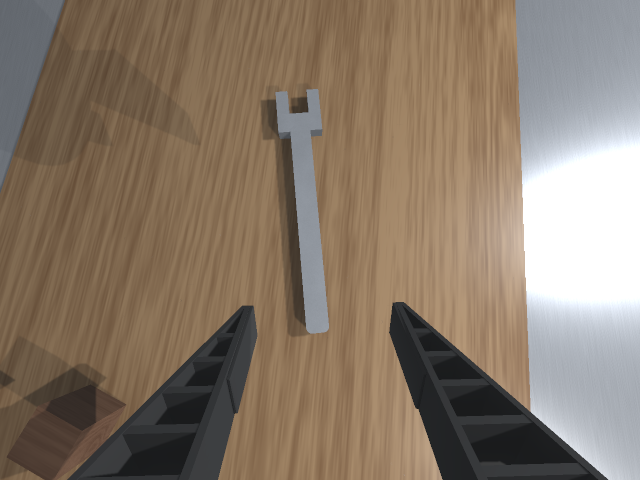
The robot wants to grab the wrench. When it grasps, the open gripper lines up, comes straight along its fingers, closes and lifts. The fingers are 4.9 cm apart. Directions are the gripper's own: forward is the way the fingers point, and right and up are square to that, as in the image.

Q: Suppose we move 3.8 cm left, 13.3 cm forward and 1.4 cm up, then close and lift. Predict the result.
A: A finger hits the wrench on the way in.

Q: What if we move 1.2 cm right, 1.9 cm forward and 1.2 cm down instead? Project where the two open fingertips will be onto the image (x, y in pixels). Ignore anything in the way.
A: [294, 311] and [404, 309]

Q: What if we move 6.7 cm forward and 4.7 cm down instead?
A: [283, 308] and [358, 307]

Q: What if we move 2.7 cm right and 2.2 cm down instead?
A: [331, 363] and [453, 360]

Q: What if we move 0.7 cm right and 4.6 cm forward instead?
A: [286, 260] and [381, 258]

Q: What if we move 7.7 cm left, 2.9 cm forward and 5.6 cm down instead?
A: [133, 370] and [224, 368]

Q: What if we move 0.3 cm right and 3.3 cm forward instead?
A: [274, 273] and [378, 271]

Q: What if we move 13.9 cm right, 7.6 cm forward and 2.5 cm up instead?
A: [515, 192] and [598, 191]
